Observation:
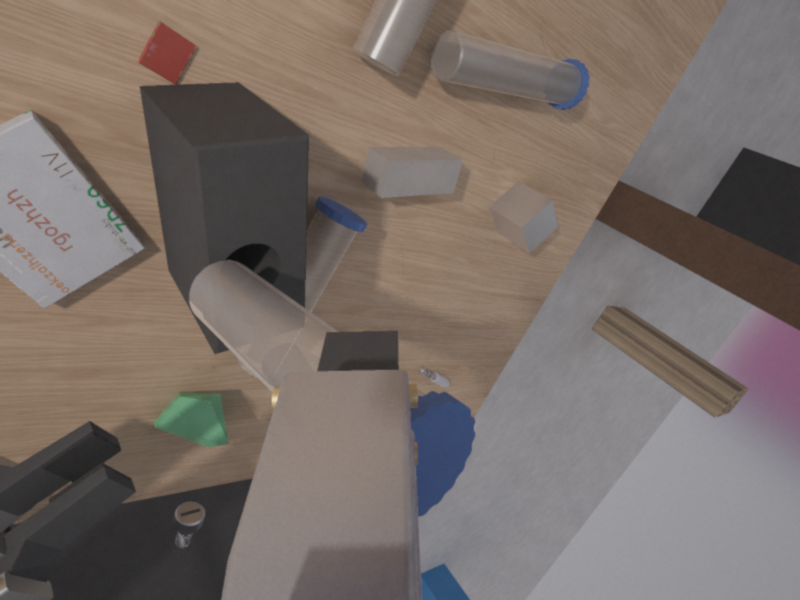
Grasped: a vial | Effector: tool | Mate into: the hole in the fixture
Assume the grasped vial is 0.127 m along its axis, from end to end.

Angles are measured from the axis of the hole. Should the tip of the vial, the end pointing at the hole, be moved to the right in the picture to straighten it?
Yes

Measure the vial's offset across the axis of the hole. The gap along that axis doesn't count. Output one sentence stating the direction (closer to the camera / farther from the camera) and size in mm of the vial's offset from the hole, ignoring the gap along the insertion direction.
The vial is 9 mm closer to the camera.

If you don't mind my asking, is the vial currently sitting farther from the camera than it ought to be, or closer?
closer

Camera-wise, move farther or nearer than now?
Farther

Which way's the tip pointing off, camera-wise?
Away from the camera.

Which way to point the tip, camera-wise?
Toward the camera.

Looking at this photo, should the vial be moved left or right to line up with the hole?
It should be moved right.
